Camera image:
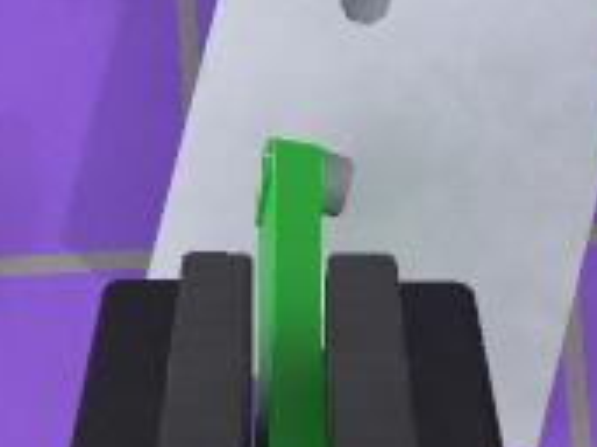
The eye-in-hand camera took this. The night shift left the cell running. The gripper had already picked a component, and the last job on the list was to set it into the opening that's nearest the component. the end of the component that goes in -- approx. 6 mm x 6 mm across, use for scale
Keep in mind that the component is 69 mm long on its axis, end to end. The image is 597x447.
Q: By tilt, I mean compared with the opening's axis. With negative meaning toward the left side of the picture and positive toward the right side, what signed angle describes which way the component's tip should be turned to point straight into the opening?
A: +8°

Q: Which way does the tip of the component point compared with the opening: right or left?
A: Left

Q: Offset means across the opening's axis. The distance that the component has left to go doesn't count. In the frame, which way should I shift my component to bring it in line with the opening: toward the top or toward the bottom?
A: bottom

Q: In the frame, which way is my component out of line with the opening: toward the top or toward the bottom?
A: top

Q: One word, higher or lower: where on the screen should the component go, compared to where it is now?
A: lower

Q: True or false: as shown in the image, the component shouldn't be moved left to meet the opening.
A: True

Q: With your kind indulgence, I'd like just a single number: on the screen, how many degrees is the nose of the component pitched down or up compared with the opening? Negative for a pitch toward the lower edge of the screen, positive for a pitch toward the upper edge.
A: +22°

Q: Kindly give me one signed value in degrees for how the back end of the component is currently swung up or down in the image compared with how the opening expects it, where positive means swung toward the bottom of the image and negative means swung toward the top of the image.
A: +22°

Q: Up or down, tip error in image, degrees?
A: Up 22°
